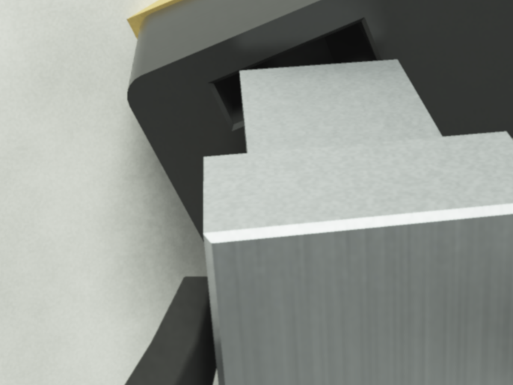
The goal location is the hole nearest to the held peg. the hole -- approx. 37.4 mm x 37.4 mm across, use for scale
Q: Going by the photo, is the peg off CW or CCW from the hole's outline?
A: It's off 20° CW.
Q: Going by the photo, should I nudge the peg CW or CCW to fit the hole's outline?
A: Nudge it 20° CCW.
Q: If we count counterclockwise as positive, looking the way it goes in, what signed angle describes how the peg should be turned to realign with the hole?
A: 20°
